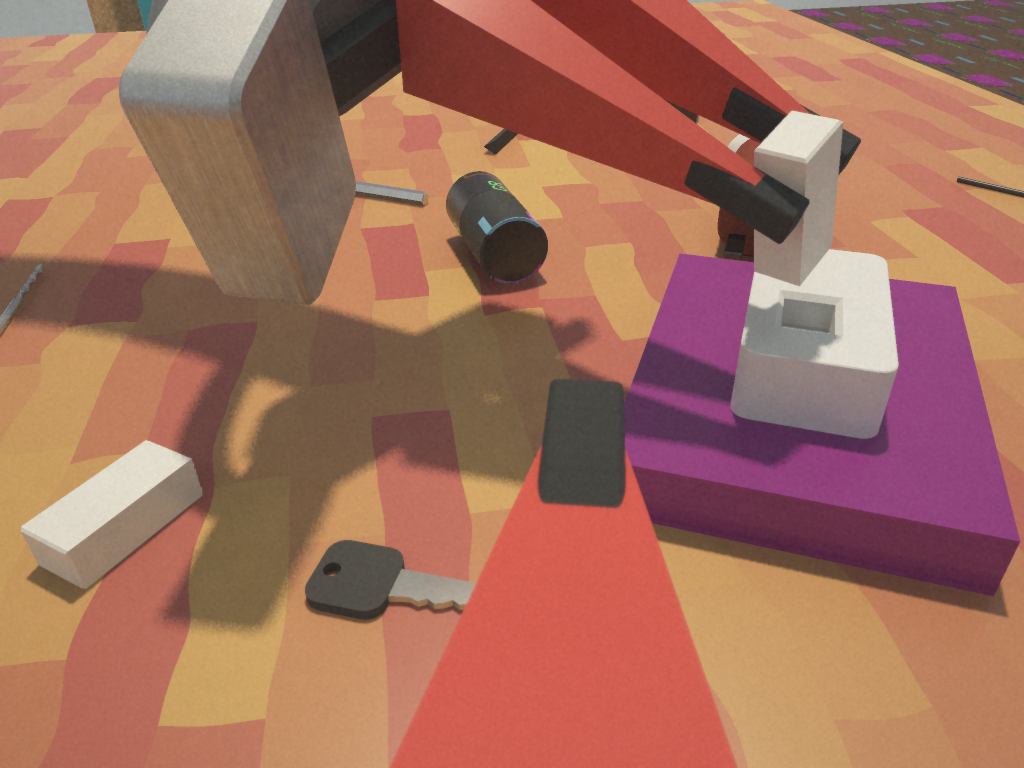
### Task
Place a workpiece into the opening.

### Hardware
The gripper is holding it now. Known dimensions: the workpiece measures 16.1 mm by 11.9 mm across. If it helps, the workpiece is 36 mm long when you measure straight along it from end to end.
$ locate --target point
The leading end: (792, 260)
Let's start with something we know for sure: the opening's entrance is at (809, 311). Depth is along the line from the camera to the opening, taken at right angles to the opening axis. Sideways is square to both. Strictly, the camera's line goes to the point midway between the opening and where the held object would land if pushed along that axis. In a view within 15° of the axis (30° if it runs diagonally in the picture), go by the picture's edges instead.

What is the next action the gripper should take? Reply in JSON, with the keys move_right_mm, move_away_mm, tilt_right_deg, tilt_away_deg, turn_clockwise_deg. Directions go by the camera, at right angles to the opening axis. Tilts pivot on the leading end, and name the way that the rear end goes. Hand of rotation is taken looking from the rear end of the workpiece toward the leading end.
{"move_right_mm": 6.4, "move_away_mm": 0.4, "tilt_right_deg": 6, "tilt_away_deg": 17, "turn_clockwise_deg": -24}
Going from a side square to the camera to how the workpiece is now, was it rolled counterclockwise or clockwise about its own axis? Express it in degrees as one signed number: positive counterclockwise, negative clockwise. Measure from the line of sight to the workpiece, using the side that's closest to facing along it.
-26
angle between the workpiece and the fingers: 69 degrees
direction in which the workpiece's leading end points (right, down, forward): [0.22, 0.64, 0.73]
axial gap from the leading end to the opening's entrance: 13 mm
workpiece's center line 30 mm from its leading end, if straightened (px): (817, 139)
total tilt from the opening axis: 18 degrees
